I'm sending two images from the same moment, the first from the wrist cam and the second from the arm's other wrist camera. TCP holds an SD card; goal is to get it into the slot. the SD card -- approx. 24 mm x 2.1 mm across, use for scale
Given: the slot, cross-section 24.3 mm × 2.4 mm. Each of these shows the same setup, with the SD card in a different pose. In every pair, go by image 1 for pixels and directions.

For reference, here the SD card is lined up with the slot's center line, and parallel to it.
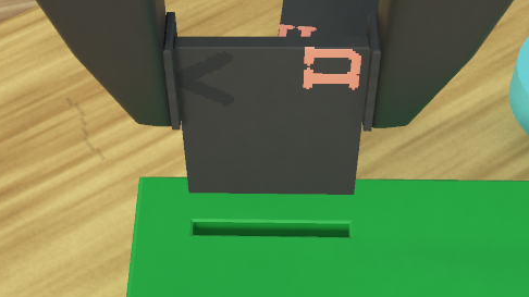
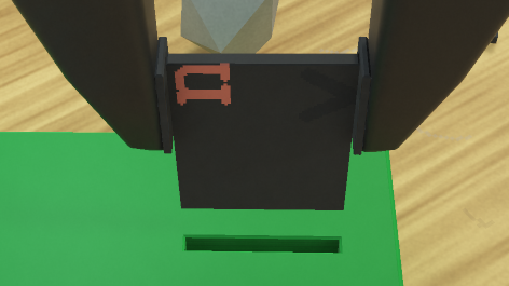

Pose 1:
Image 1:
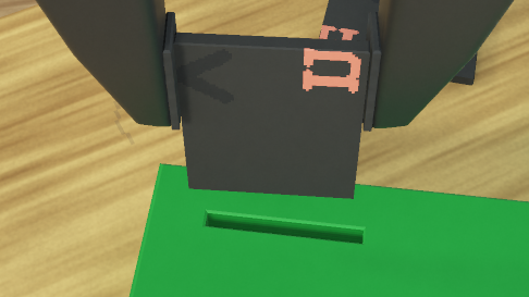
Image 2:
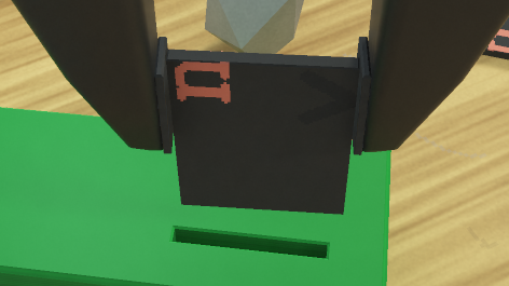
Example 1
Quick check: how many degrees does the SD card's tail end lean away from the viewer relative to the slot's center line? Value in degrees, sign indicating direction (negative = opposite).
0.0

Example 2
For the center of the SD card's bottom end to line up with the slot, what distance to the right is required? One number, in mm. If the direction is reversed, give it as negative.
2.0

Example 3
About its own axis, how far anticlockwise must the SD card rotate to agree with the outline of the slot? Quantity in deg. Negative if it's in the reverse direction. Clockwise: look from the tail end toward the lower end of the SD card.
-3.0

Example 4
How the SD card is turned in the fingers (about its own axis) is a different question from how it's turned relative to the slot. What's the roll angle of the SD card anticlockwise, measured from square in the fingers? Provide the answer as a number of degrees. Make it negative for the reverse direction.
-3.5

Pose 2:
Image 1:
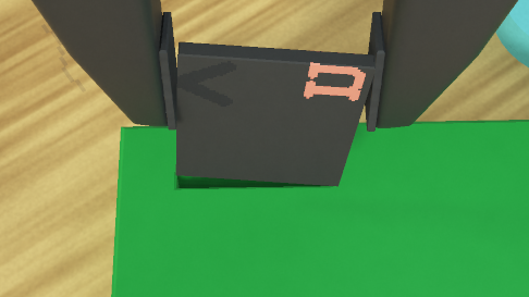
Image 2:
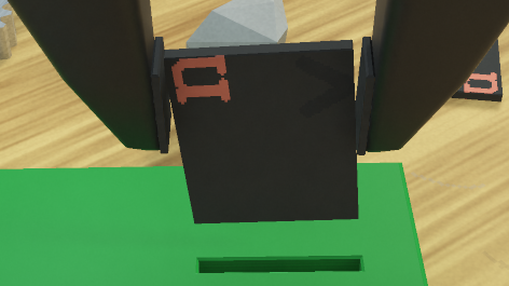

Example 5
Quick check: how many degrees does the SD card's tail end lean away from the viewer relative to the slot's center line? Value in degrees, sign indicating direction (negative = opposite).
3.5

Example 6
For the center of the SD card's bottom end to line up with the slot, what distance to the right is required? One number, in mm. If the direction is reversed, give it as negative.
-0.5

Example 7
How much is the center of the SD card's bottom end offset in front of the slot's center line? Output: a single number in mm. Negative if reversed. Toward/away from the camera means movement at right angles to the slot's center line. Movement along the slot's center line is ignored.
2.5

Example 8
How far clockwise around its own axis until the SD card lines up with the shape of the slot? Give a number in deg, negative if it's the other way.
-3.1

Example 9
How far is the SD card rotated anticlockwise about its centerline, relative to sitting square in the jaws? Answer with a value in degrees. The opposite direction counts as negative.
-1.2

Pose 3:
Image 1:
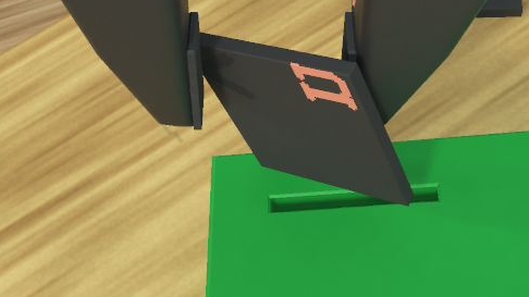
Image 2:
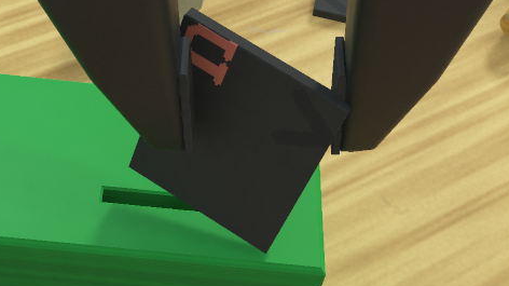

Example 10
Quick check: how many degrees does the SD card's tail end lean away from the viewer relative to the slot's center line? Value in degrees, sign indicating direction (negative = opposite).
-0.7

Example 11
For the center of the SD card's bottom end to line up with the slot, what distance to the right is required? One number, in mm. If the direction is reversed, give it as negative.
2.1

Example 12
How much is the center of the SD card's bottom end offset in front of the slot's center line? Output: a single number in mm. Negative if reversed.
-2.2

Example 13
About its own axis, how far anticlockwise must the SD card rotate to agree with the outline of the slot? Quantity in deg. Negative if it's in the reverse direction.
26.5

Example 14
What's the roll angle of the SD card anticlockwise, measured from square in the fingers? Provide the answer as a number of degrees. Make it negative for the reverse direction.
-25.9

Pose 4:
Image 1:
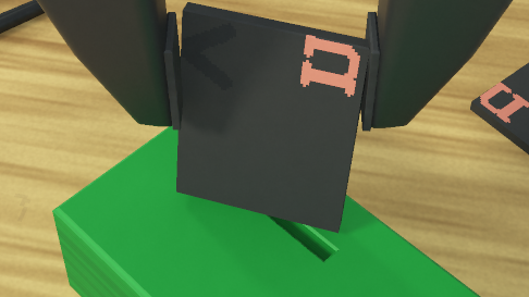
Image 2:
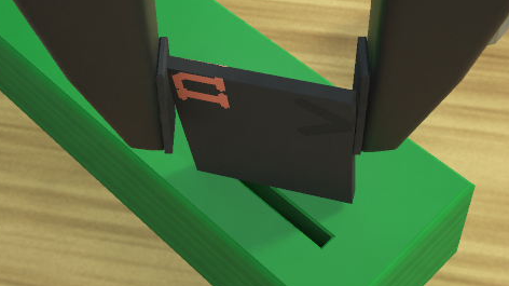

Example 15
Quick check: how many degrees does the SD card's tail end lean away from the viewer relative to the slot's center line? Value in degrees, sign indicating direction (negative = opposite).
9.7

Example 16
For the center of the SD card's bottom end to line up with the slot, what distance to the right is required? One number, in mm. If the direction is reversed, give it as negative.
1.4

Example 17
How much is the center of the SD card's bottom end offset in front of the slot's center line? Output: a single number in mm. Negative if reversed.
1.4

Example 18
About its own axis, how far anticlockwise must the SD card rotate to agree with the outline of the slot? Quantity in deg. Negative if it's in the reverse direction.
-29.0

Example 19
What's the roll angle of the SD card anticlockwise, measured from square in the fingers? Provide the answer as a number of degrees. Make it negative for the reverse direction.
-14.4
